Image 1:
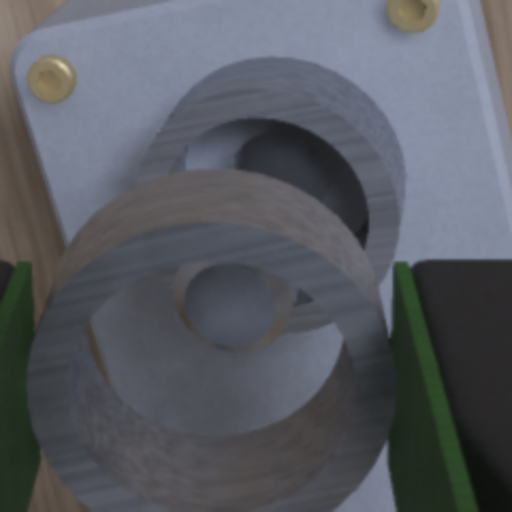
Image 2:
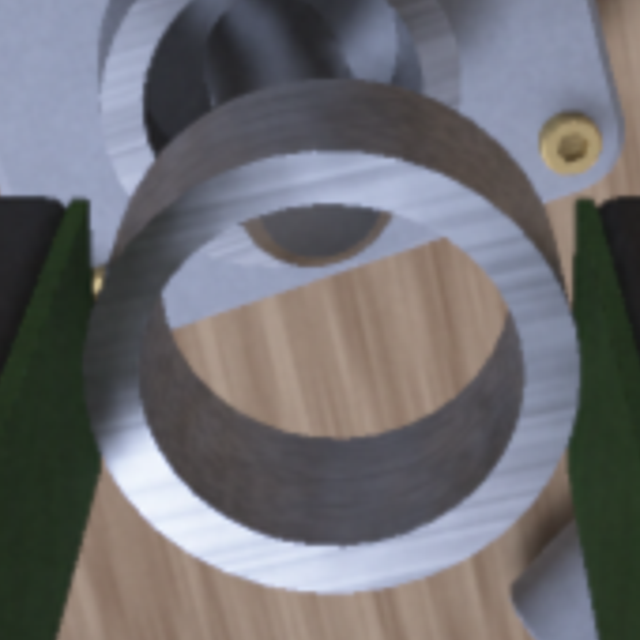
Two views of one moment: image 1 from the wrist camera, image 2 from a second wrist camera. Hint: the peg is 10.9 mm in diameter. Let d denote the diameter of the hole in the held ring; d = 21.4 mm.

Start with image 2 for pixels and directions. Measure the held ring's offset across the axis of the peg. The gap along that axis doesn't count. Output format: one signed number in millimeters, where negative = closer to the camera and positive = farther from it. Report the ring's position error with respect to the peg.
2.3
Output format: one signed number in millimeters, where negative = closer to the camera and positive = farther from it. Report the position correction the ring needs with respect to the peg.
-2.3
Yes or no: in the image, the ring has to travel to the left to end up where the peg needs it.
No
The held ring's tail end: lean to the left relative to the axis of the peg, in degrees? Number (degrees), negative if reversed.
11
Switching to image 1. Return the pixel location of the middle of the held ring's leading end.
(215, 322)
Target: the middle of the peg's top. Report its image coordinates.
(229, 305)
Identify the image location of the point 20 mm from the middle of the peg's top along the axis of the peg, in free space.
(175, 445)
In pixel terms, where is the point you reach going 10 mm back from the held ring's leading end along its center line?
(211, 389)
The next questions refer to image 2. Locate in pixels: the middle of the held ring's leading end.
(336, 284)
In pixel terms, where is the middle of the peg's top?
(321, 199)
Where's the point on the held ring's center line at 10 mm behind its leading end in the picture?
(331, 375)
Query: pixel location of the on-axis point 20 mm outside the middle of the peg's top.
(378, 356)
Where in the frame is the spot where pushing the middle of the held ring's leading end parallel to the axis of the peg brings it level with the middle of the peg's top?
(318, 235)
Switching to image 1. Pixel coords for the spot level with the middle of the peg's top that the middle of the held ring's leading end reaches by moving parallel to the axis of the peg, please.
(231, 280)
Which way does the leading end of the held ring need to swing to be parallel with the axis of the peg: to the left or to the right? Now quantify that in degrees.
Right, 9°
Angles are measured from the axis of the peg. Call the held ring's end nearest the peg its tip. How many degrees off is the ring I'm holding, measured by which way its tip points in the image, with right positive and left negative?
-9°
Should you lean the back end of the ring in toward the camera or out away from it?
away
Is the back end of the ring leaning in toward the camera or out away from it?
toward
